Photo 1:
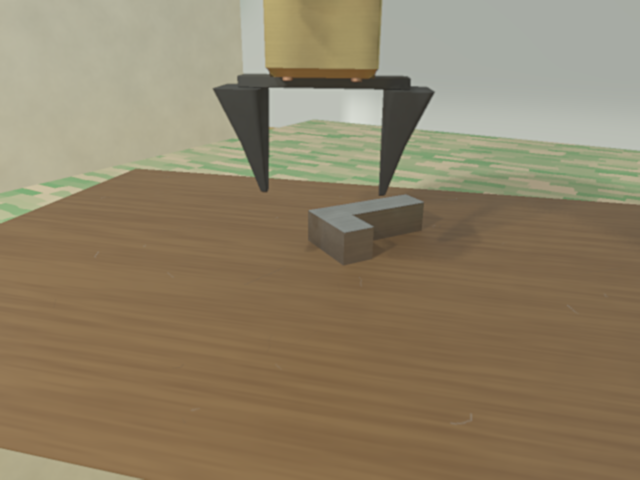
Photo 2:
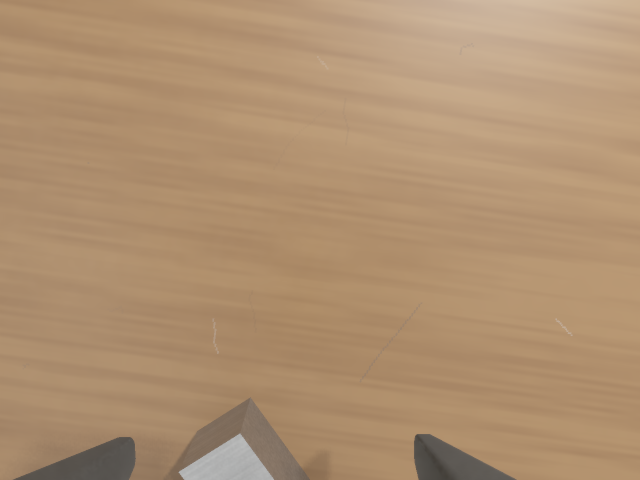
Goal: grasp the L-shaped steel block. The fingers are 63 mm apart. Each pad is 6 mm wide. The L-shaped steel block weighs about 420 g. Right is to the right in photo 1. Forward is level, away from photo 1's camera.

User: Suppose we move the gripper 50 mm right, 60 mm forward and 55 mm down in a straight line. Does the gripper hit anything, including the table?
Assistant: Yes
